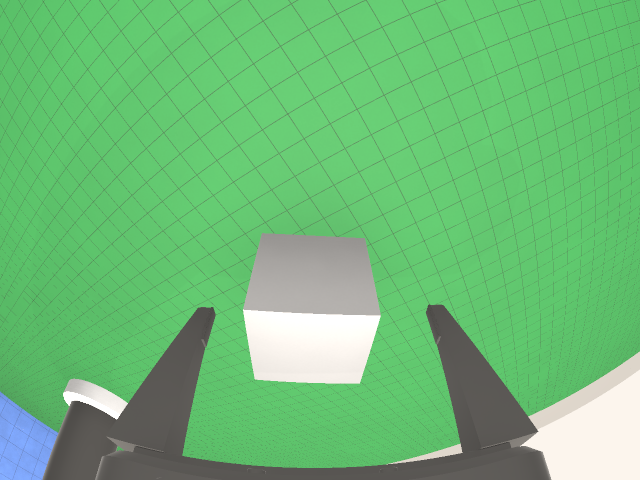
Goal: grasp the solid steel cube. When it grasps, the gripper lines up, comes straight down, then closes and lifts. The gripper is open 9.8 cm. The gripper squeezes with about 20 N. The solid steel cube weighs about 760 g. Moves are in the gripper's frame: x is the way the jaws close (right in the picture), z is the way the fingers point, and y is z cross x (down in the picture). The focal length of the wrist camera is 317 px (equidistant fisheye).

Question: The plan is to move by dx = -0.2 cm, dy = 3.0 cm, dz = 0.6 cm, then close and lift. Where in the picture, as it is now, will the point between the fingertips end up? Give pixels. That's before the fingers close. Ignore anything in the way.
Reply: [317, 341]

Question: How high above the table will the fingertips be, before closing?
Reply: 1.4 cm

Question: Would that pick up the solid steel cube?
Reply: No.

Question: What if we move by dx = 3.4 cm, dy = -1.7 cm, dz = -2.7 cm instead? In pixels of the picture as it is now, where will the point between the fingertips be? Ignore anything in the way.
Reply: [415, 334]
